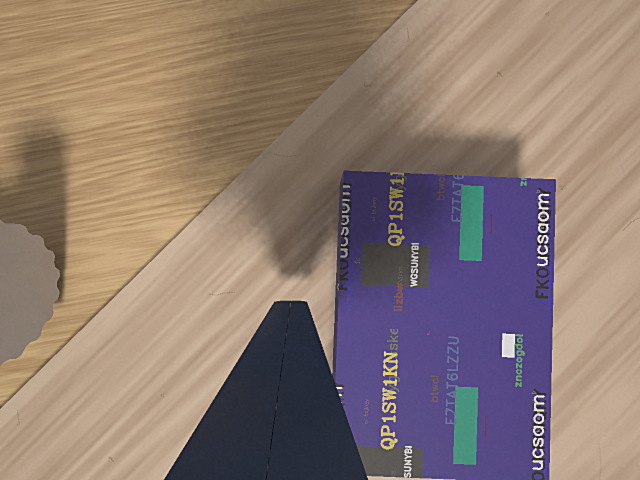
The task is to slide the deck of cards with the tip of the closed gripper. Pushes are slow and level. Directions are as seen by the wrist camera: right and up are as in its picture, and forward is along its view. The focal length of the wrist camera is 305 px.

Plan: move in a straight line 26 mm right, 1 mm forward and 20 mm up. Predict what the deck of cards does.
It slides, and turns clockwise by about 20° (seen from above).

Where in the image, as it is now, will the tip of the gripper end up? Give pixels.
[364, 250]

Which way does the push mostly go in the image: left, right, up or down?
right

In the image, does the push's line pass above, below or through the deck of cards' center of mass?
Above it
